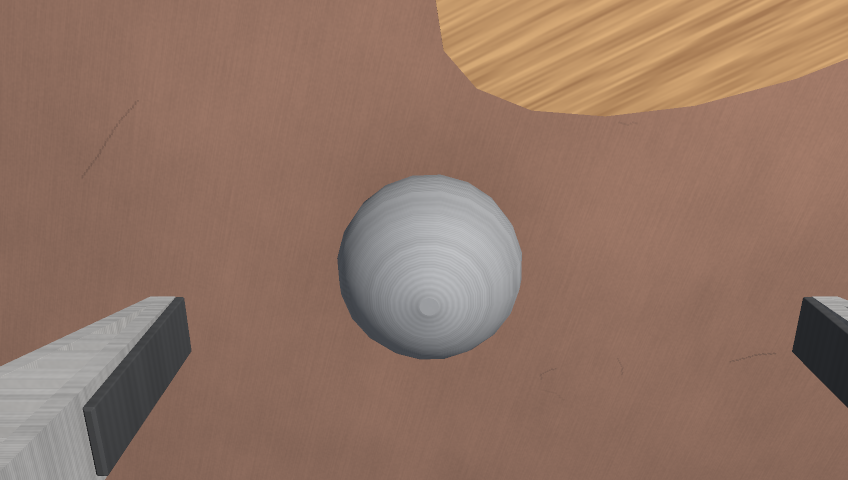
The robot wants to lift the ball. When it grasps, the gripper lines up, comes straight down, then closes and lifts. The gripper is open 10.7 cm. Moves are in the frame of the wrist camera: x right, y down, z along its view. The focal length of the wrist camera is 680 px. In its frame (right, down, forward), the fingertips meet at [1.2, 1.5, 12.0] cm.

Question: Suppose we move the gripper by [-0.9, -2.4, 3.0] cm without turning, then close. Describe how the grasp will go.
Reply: It slips out as the fingers close.
